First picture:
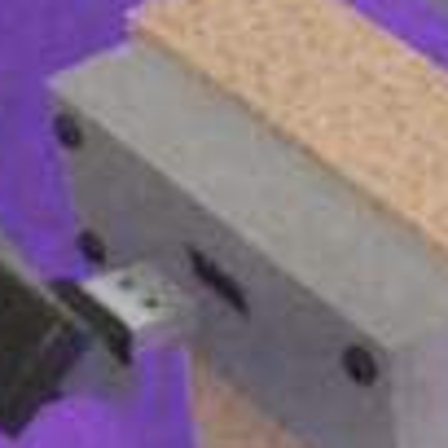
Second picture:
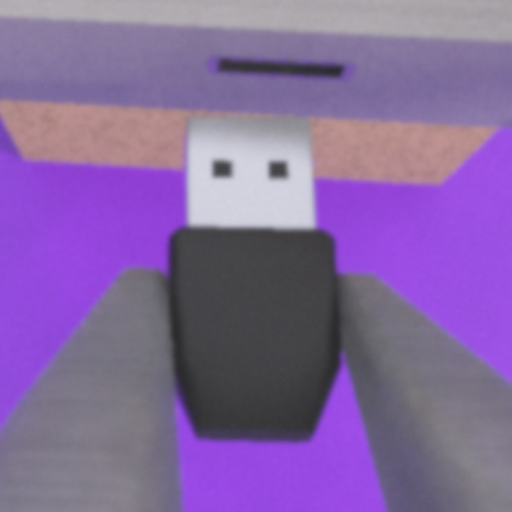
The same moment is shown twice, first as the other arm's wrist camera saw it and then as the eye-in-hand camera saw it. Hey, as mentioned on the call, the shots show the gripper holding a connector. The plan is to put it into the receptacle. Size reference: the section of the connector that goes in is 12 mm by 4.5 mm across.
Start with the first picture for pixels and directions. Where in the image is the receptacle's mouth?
(217, 280)
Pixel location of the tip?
(171, 294)
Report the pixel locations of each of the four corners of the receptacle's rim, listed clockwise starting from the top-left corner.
(189, 245), (243, 289), (246, 316), (193, 272)
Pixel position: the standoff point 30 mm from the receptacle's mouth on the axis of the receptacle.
(29, 383)
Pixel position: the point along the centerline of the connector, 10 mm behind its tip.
(111, 318)
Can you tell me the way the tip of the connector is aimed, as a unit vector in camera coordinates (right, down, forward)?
[0.72, -0.36, 0.60]
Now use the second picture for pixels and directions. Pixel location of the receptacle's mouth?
(280, 67)
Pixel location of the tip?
(246, 124)
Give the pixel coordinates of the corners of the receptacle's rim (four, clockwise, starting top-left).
(218, 58), (346, 64), (340, 77), (217, 71)
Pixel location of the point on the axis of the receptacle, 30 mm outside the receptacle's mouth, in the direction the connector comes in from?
(266, 376)
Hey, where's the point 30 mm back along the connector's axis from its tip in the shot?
(254, 430)
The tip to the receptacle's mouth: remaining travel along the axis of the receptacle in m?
0.006 m
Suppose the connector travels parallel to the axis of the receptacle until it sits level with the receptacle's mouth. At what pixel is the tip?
(249, 69)
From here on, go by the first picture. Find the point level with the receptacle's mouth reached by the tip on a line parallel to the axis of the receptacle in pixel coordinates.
(205, 276)
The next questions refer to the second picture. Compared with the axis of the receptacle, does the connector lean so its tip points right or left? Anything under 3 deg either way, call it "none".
Left
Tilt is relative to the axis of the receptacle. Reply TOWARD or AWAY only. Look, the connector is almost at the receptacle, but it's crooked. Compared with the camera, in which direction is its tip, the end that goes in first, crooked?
AWAY
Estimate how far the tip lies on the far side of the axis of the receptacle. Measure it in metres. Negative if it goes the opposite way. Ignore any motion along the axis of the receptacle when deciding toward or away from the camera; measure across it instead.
0.001
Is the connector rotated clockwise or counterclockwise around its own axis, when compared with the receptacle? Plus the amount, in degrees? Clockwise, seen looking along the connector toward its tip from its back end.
Clockwise, 2.3 deg
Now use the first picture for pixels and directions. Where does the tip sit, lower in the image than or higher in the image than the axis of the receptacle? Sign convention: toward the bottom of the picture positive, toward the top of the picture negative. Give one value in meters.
-0.001
